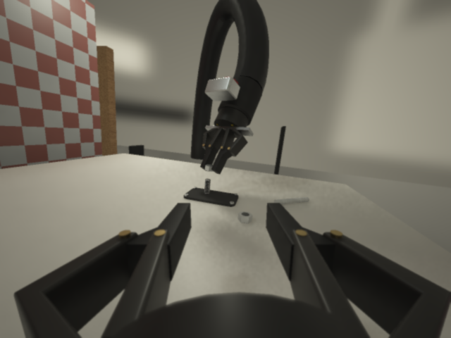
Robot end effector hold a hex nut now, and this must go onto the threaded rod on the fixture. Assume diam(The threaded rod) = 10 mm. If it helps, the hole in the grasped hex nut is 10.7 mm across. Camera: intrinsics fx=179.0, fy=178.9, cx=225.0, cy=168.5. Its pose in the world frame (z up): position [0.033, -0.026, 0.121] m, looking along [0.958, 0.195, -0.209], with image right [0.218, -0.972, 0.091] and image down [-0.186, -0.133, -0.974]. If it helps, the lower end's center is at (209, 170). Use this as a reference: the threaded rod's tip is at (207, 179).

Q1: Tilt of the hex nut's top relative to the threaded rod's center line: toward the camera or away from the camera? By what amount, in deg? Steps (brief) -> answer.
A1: If it were straight, the hex nut would be seen about 77° from end-on
It's seen about 74° from end-on
Its top leans 77 - 74 = 3° toward the camera, so its lower end points away from the camera
Answer: Toward, 3 degrees

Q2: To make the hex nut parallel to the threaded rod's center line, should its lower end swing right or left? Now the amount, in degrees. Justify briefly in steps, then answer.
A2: Lower end at (209, 170)
10 mm back along its center line: (210, 164)
If it were straight, that would be at (210, 164)
The difference has a component of 0.3 px right
At about 0.58 px/mm, that's 0.3 / 0.58 = 0.5 mm
Its top leans asin(0.5 / 10) = 3° that way, so its lower end points left
Answer: Right, 3 degrees

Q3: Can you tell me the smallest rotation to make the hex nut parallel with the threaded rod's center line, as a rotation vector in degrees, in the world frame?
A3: [-4, 2, 0]

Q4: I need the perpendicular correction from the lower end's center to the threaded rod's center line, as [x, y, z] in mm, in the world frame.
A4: [-14.0, -1.8, 0.0]

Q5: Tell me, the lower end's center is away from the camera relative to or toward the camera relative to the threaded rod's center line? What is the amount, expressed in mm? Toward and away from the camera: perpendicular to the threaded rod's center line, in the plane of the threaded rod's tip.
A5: Unclear from this view: somewhere between 4.0 mm toward and 22.0 mm away. I'd look again from closer, or from another side.

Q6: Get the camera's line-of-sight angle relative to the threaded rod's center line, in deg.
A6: 74 degrees

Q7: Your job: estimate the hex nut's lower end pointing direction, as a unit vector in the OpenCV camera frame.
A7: [-0.15, 0.96, 0.25]

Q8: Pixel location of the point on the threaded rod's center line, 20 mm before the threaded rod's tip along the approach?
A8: (208, 167)

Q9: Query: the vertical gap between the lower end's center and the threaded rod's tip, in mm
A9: 12.7 mm

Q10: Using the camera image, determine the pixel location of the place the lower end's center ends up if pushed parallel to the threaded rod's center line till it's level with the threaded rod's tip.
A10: (209, 177)

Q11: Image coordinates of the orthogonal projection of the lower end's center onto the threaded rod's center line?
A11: (208, 172)
